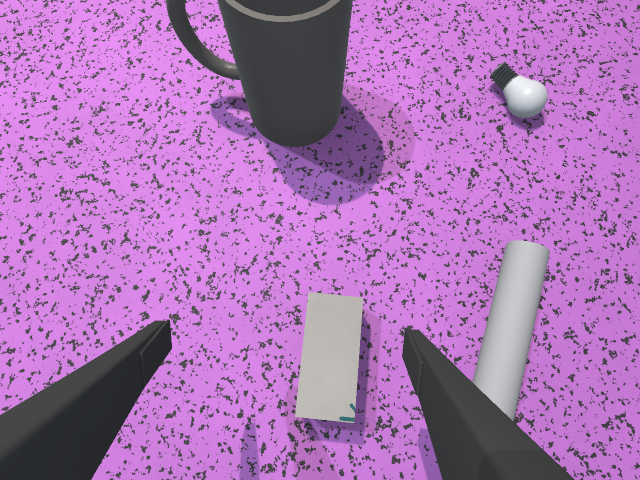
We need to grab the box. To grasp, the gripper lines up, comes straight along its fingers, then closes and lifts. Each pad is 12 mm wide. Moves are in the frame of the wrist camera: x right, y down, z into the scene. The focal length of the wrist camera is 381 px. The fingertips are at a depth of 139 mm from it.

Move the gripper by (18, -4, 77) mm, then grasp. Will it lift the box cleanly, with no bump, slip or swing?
Yes.

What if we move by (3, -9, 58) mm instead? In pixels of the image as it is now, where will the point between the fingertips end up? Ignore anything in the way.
(302, 292)

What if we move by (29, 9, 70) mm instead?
(351, 322)
